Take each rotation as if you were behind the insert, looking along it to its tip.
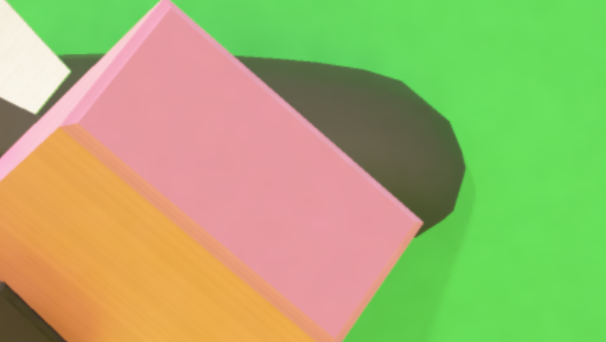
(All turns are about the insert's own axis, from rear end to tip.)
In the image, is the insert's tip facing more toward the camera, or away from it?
Toward
